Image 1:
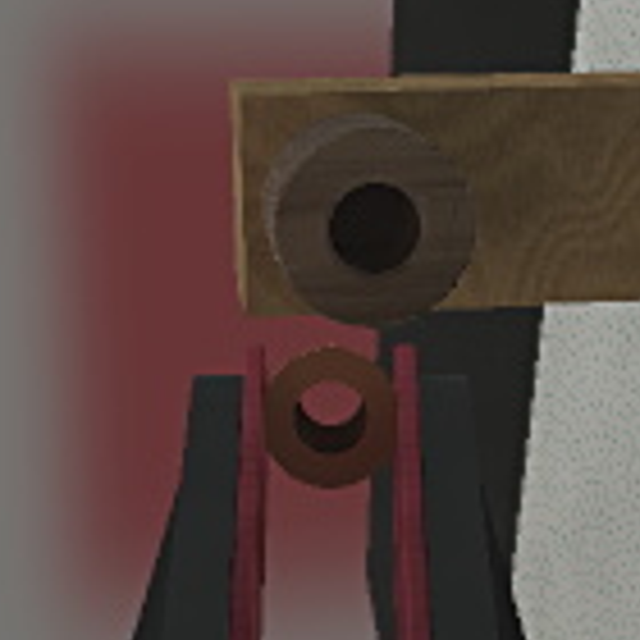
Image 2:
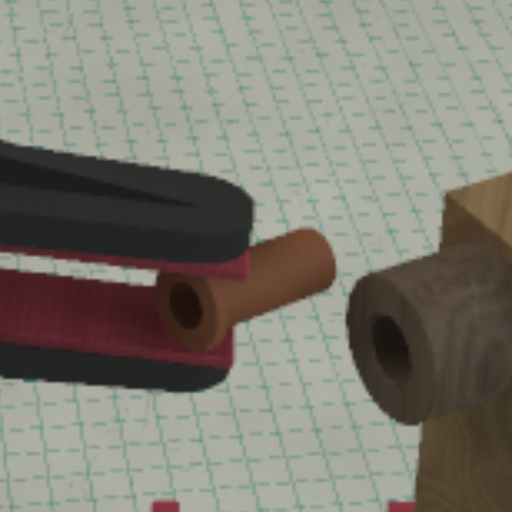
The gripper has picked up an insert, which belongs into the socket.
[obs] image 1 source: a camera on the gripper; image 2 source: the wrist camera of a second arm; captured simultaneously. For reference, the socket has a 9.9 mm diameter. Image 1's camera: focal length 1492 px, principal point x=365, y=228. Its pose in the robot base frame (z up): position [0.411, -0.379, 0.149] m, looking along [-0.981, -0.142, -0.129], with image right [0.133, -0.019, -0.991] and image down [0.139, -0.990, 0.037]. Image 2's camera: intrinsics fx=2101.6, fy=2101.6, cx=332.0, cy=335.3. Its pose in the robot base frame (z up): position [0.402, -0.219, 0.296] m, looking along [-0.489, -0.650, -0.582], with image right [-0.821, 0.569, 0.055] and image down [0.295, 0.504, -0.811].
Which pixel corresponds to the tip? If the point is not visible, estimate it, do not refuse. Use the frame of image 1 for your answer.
x=330, y=393

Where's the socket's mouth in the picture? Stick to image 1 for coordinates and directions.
x=375, y=229

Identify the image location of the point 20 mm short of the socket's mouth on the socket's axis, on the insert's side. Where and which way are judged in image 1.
x=406, y=265

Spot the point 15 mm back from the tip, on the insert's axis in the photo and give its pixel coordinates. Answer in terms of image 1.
x=330, y=408

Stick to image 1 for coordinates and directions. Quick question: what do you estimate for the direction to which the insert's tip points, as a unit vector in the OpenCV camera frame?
[-0.02, 0.02, 1.00]

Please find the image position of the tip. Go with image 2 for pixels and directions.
x=312, y=259

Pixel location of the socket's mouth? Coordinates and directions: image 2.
x=388, y=351

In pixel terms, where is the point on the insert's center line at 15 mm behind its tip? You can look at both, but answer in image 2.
x=233, y=288

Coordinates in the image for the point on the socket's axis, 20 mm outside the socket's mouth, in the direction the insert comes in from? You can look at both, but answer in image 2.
x=263, y=393

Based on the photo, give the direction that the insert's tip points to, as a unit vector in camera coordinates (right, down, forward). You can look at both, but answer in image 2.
[0.71, -0.28, 0.64]

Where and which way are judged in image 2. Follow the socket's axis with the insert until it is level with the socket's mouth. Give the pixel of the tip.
x=322, y=256

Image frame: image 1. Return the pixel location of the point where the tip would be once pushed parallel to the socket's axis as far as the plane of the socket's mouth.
x=328, y=389

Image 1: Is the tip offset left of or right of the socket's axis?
Left

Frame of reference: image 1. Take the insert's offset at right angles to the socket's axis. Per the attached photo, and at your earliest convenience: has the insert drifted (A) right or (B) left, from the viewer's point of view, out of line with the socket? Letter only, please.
B

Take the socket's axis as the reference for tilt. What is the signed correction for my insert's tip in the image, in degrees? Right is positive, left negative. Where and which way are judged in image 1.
-6°

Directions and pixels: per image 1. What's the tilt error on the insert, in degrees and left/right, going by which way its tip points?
6° right

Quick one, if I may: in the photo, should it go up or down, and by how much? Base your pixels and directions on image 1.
Up, 17 mm

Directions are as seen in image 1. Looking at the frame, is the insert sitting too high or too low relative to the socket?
Too low

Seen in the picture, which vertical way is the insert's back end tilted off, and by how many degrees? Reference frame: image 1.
Up, 11°

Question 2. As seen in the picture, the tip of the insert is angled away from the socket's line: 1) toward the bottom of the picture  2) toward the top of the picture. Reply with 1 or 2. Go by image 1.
1

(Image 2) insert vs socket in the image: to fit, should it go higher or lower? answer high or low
low

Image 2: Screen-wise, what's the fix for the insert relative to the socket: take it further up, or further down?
Take it further down on the screen.

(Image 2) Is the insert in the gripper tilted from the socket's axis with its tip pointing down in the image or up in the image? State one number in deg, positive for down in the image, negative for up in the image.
-2

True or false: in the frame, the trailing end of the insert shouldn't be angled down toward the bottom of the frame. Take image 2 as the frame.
True
